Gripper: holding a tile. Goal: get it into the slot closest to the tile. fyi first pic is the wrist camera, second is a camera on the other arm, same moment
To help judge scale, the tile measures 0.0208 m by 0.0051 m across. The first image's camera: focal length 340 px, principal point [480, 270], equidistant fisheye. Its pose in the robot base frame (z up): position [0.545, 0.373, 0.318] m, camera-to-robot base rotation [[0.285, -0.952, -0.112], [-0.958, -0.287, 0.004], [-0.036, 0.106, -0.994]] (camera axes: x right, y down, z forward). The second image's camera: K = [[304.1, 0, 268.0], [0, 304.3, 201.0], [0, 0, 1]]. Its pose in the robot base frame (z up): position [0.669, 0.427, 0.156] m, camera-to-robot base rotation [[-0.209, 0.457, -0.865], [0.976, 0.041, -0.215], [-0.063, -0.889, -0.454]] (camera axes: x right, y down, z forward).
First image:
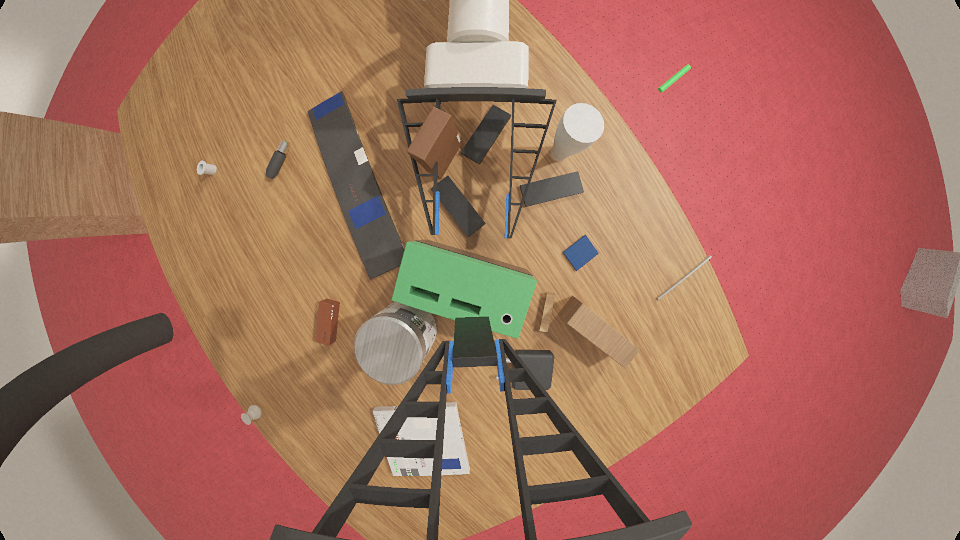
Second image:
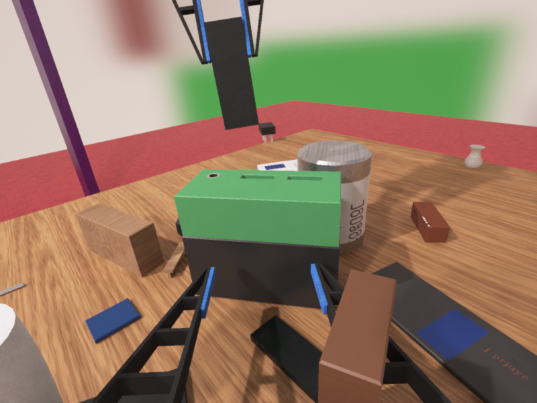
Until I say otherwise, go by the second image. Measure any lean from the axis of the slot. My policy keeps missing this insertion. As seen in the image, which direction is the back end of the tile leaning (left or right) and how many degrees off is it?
Left, 5 degrees
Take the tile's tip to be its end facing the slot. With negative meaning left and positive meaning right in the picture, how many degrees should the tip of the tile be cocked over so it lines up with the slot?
-5°
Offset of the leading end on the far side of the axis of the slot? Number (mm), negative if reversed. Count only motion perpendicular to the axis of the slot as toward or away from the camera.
2
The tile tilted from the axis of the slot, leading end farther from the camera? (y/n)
no
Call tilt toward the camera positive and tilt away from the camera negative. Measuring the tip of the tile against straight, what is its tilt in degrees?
+5°
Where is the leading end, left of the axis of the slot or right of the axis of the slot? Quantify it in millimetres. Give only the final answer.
left, 7 mm
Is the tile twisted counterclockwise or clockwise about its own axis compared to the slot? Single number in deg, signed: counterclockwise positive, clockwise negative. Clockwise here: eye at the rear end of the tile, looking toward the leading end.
18
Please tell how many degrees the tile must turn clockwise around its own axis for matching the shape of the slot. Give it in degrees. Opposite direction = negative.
18
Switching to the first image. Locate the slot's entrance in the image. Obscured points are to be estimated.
[465, 306]
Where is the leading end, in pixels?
[472, 320]
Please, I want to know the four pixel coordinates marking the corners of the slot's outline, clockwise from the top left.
[451, 298], [481, 307], [478, 315], [449, 306]
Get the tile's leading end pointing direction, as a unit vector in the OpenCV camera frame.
[-0.05, -0.19, 0.98]
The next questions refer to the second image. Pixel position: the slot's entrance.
[257, 176]
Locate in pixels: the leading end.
[242, 126]
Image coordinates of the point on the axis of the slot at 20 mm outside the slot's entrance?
[255, 147]
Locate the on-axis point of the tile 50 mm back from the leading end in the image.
[225, 36]
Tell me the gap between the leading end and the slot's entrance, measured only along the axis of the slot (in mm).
33 mm
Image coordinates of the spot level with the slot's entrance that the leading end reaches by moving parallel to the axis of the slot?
[247, 176]
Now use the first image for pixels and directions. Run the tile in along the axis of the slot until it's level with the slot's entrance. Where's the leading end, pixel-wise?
[474, 309]
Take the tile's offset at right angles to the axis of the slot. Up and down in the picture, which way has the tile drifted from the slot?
Down
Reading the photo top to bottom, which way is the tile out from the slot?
Toward the bottom
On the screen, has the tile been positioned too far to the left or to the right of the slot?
It has been positioned too far to the right.
